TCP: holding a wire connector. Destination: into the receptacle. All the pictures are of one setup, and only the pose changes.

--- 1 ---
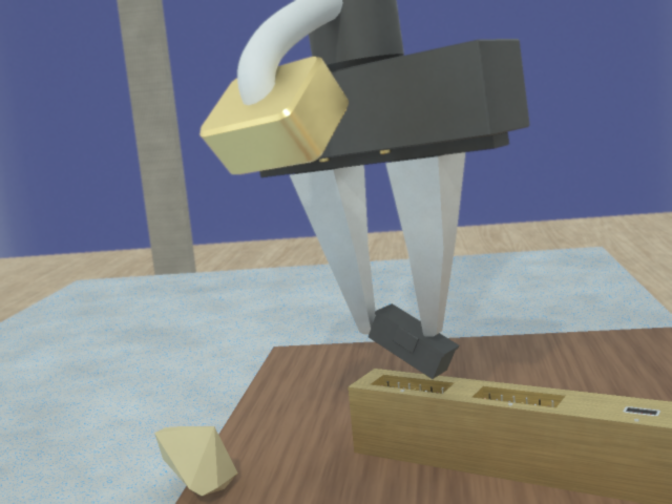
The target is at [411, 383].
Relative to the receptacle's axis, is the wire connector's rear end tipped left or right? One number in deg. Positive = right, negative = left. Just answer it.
23
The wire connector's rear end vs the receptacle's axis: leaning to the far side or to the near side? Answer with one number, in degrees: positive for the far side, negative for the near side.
-13
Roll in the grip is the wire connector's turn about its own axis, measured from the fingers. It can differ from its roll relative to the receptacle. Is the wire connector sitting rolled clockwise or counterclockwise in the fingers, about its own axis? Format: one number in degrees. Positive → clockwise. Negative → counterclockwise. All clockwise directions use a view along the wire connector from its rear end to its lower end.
-1
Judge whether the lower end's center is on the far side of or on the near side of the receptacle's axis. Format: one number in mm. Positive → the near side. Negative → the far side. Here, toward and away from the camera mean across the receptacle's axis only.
2.4
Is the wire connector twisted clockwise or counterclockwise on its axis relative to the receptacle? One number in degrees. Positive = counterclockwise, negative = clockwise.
-5
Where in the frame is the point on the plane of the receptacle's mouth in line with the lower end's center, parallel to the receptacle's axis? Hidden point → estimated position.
[409, 385]

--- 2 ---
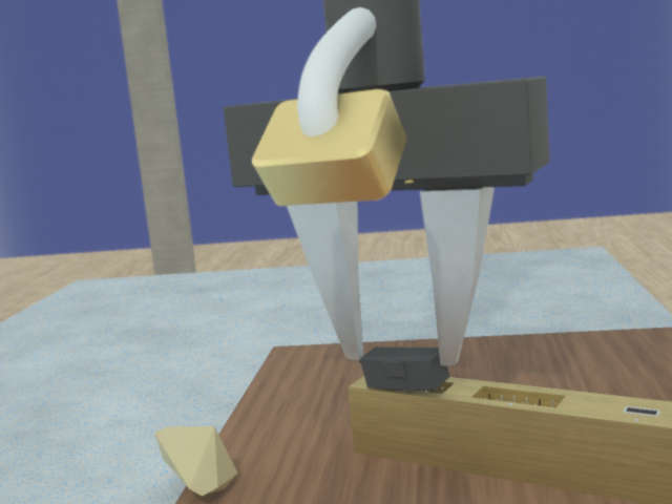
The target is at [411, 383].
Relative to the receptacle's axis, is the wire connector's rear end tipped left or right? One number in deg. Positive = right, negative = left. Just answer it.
-9
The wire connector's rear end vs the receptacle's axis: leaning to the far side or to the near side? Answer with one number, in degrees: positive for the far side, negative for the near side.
-2
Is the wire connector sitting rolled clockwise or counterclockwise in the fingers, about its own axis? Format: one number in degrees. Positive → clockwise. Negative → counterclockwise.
10
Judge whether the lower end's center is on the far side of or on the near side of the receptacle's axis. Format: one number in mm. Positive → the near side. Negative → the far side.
6.7
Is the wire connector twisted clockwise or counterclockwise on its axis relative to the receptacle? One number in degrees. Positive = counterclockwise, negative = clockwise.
-5
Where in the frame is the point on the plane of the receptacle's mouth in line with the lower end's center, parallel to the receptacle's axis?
[408, 388]

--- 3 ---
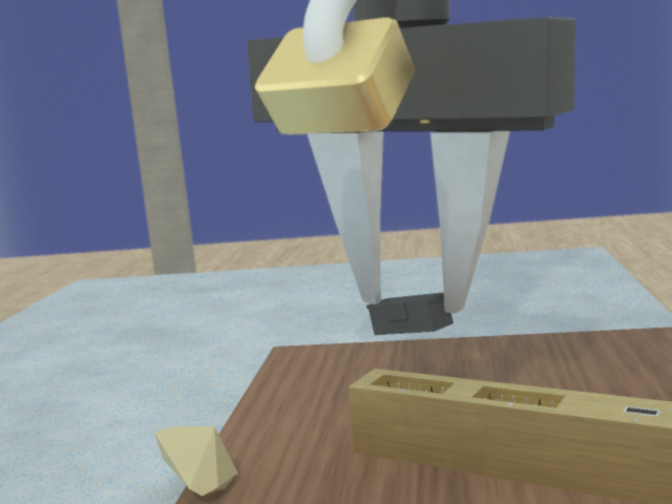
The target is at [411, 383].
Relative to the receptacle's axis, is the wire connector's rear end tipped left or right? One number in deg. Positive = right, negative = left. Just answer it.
-8
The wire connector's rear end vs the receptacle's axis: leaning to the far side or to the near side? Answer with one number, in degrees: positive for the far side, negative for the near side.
8
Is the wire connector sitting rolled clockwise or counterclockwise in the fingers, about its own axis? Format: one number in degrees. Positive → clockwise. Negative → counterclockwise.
15
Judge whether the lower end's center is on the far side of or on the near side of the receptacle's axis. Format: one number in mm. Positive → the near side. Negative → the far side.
5.3
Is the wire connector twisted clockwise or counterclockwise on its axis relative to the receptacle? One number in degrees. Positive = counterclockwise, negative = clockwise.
-14
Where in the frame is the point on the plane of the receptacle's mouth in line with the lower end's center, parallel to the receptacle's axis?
[417, 387]

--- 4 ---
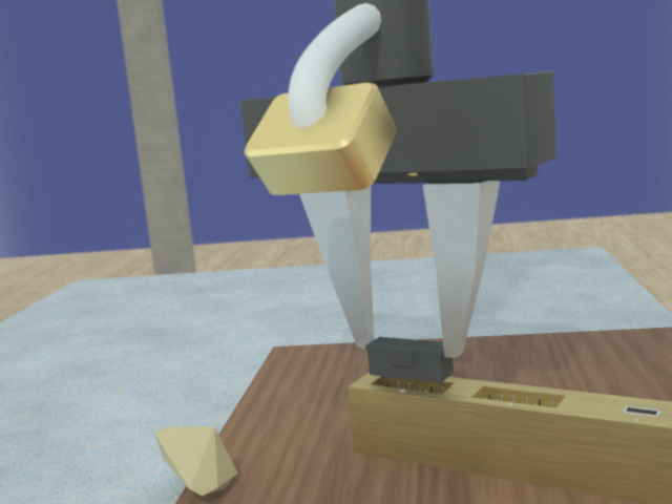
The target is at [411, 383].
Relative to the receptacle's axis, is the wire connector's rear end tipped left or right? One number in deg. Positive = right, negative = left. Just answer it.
0
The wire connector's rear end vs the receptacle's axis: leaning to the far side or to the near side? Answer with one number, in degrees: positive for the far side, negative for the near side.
0
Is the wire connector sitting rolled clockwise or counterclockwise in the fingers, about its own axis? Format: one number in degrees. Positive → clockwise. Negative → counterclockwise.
0
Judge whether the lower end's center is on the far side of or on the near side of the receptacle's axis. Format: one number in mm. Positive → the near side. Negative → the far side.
0.0
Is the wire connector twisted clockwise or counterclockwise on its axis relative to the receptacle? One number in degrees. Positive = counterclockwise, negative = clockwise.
0
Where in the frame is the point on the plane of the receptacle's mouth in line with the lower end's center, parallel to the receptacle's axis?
[411, 383]

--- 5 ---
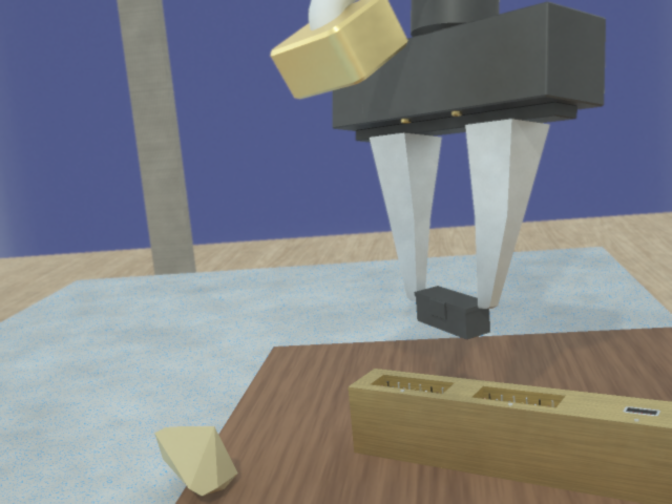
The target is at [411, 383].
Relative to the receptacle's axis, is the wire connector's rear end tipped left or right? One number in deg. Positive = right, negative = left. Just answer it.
0
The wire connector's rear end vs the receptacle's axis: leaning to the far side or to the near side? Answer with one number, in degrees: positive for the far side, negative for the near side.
-2
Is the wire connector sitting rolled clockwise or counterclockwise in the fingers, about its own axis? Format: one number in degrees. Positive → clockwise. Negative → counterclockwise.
8
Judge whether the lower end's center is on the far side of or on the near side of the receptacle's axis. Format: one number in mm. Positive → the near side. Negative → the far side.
-5.0
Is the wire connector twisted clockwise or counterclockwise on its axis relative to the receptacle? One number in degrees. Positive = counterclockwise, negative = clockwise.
-29
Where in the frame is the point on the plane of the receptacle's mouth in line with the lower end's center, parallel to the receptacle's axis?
[456, 377]

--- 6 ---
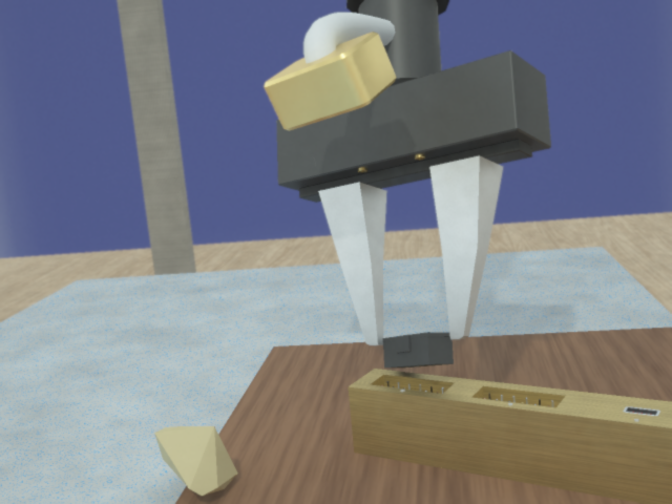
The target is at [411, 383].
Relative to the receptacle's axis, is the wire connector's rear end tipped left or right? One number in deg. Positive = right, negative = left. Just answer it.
1
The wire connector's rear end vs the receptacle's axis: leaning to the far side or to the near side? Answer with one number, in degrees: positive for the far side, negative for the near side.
21
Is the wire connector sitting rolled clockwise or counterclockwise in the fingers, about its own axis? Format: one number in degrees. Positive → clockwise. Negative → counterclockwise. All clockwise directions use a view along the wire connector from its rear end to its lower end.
24
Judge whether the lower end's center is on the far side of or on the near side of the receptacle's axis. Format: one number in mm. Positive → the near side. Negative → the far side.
-4.8
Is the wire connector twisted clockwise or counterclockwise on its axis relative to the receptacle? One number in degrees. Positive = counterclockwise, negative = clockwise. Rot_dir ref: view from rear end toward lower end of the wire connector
-28
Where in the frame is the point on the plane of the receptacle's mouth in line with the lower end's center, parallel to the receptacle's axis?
[418, 379]
